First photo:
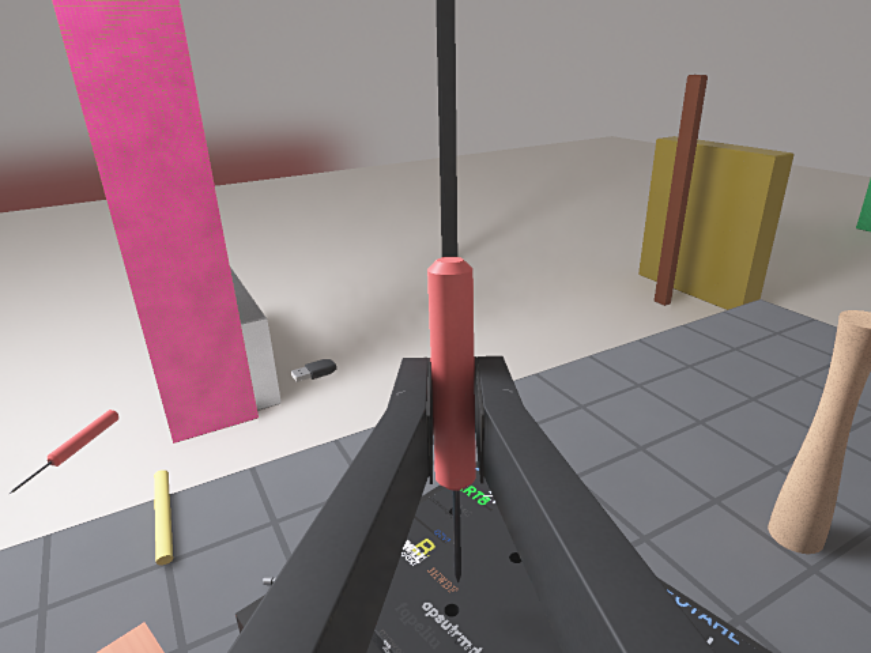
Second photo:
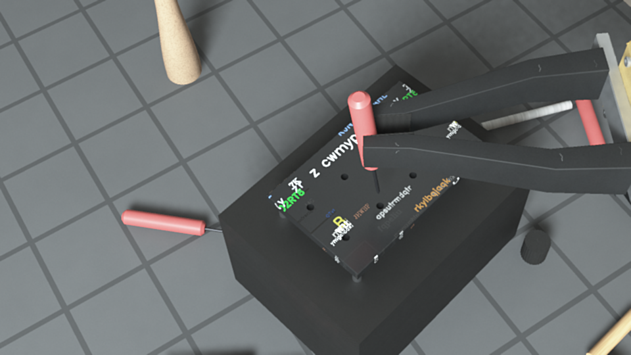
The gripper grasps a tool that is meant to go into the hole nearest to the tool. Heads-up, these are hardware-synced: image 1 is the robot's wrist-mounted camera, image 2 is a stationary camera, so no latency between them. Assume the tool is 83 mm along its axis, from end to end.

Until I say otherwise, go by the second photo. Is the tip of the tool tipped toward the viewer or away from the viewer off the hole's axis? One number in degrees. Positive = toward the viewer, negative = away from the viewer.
-1
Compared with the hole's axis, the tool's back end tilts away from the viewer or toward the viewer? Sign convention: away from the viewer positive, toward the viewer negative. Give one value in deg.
-1
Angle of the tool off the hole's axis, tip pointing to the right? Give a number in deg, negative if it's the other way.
7
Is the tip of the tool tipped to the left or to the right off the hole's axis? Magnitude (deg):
Right, 7°
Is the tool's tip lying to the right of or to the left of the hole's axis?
Left
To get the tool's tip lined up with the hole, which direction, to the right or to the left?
Right
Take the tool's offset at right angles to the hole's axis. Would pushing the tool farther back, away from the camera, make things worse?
Yes
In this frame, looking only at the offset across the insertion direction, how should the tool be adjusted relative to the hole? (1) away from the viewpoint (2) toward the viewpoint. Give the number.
2
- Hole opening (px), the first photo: [451, 610]
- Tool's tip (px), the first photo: [458, 582]
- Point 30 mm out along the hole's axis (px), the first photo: [449, 523]
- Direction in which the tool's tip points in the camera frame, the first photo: [0.03, 0.95, 0.32]
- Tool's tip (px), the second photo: [378, 193]
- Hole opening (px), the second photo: [380, 205]
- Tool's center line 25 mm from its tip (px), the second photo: [373, 168]
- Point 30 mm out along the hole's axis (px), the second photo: [381, 174]
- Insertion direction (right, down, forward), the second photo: [0.04, 0.53, 0.85]
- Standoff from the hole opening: 9.2 mm
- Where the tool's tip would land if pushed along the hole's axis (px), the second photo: [378, 202]
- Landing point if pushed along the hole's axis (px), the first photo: [458, 607]
